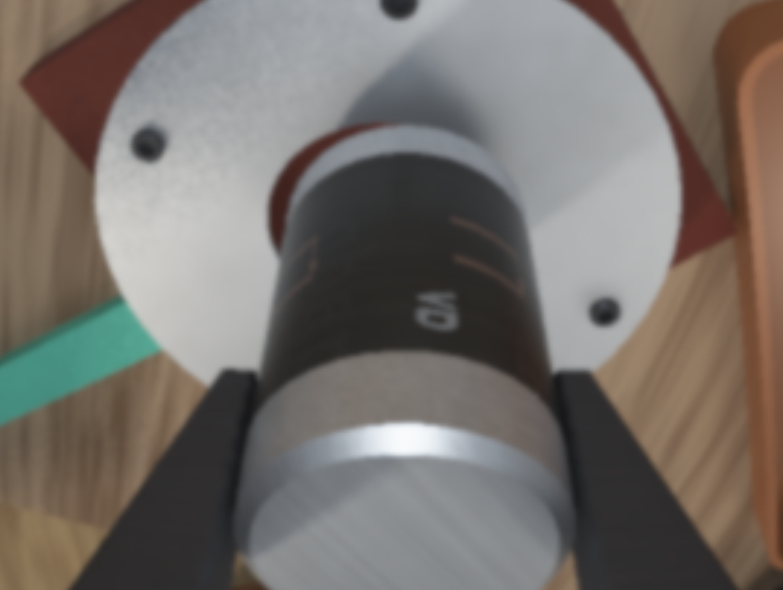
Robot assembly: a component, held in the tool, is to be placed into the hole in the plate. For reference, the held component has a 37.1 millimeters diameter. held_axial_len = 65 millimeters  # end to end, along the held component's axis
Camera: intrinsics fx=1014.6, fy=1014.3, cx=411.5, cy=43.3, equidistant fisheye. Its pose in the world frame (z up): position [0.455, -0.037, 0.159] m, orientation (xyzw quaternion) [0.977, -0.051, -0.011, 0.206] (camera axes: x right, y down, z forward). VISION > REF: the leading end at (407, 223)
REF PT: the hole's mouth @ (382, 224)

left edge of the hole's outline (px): (266, 220)
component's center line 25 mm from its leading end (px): (406, 324)
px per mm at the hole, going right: 6.0
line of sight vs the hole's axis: 34 degrees
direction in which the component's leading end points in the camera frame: [0.00, -0.40, 0.91]
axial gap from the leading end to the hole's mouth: 7 mm
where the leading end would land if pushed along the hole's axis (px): (407, 198)
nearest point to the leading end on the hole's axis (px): (381, 249)
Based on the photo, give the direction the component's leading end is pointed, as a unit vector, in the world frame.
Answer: [0.00, 0.00, -1.00]
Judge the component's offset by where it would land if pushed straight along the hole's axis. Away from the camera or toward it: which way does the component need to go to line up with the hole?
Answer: away
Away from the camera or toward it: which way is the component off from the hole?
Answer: toward
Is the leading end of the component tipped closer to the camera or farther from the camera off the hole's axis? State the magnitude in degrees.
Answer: 0 degrees
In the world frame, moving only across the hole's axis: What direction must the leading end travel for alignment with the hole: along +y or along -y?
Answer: -y
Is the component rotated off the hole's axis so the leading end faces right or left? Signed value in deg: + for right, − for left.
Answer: 0
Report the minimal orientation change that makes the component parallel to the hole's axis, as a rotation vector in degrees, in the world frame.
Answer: [0, 0, 0]
